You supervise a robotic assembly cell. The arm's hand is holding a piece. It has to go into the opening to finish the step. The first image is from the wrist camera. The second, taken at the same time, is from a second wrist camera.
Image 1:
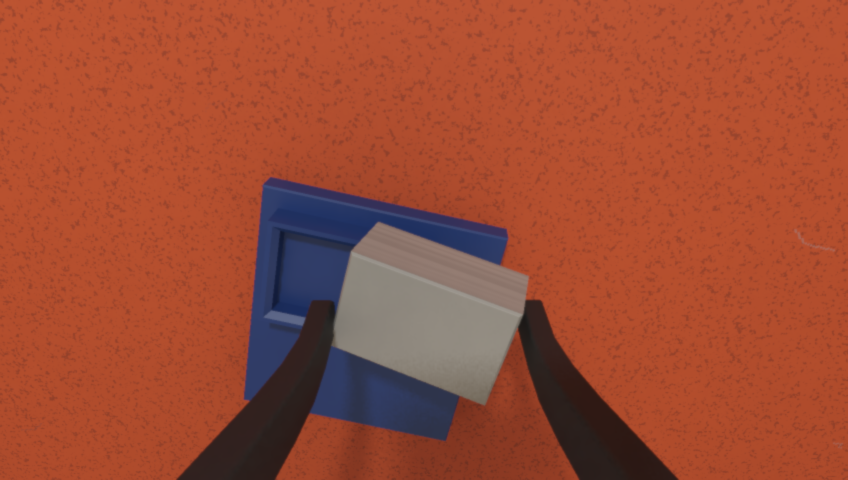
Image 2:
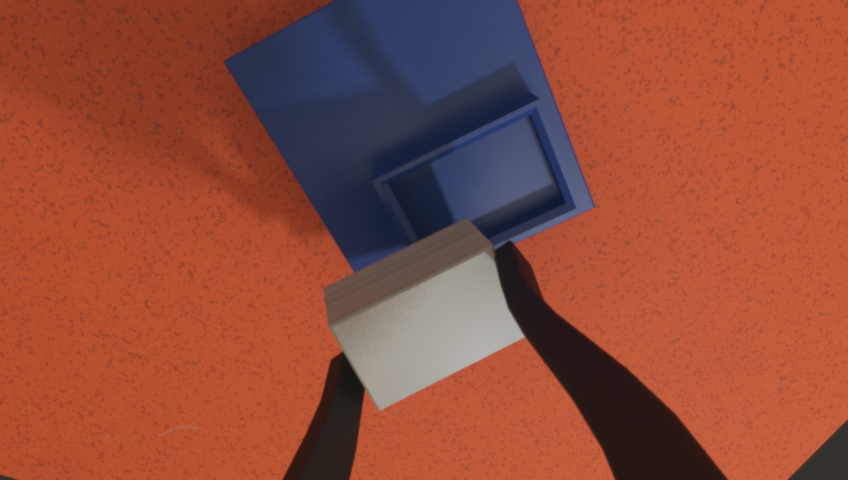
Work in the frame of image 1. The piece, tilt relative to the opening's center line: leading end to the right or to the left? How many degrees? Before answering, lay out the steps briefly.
Leading end at (438, 291)
20 mm back along its center line: (422, 325)
If it were straight, that would be at (435, 329)
The difference has a component of 14.0 px to the left
At about 3.8 px/mm, that's 14.0 / 3.8 = 3.7 mm
Its back end leans asin(3.7 / 20) = 11° that way, so its leading end points to the right
Answer: Right, 11°

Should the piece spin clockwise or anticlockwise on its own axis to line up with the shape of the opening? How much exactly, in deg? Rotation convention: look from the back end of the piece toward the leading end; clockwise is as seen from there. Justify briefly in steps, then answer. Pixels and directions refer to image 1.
Across its leading end, its midline runs from (369, 265) to (509, 317)
Matched to the opening, that would run from (368, 269) to (510, 313)
So it's rolled about 3° clockwise
Answer: Anticlockwise, 3°

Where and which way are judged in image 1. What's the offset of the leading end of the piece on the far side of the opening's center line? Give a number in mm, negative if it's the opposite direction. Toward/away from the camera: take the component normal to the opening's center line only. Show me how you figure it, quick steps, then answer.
Image 1: leading end at (438, 291), opening at (343, 289)
Image 2: leading end at (415, 292), opening at (479, 196)
Let g be the gap along the axis, d the offset away from image 1's camera, and s the offset to the right in image 1
s ≈ 28.8 mm
In image 1 it looks -9.3 mm out along the axis: 0.53 g + 0.84 d - 0.13 s = -9.3
In image 2 it looks 18.8 mm out along the axis: 0.37 g - 0.93 d + 0.02 s = 18.8
Solving: g = 12.6 mm, d = -14.6 mm
Answer: -14.6

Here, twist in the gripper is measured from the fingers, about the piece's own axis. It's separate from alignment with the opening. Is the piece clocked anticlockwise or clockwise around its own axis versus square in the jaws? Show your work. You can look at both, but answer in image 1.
Across its leading end, its midline runs from (369, 265) to (509, 317)
Square in the fingers, that would run from (367, 283) to (513, 299)
So it's rolled about 16° clockwise
Answer: Clockwise

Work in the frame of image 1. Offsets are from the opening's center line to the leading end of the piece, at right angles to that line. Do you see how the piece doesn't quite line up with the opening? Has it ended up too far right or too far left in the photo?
It's ended up too far right.
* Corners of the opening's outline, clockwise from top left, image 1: (278, 233), (421, 264), (403, 341), (269, 313)
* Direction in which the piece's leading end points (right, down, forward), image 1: [0.24, -0.36, 0.90]
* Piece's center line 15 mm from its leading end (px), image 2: (426, 316)
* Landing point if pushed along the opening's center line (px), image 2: (413, 273)
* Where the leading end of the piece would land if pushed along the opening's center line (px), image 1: (439, 271)
